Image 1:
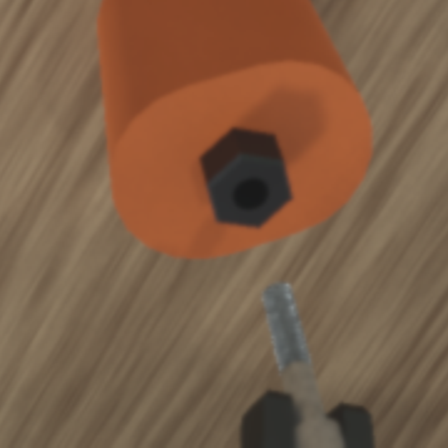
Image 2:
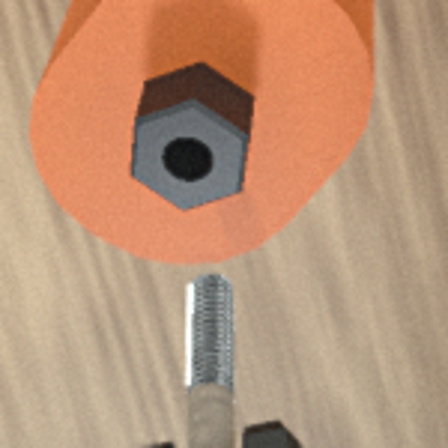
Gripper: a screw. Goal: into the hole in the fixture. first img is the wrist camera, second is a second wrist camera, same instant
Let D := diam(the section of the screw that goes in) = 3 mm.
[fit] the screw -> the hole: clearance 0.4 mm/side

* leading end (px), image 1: (276, 292)
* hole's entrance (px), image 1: (250, 194)
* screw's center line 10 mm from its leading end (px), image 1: (300, 386)
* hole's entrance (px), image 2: (187, 159)
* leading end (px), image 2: (211, 287)
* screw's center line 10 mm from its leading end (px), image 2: (211, 418)
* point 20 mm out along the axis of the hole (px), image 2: (146, 364)
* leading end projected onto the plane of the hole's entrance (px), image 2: (227, 187)
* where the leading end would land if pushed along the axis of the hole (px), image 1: (256, 222)
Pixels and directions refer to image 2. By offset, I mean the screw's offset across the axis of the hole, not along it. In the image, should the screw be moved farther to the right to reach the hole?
No
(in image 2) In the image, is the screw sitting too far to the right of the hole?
Yes
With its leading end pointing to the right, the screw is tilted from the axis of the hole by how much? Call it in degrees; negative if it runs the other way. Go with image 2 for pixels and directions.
-7.1
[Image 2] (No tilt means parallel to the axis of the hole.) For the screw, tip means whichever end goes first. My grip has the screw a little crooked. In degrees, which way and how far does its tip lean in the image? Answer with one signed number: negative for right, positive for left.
7.1°
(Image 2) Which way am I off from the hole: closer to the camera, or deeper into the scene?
Deeper into the scene.
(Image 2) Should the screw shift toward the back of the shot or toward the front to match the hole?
Toward the front
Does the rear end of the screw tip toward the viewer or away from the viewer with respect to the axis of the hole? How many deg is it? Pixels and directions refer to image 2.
5.3 deg away
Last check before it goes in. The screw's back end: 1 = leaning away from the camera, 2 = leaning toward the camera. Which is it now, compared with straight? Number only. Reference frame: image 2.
1
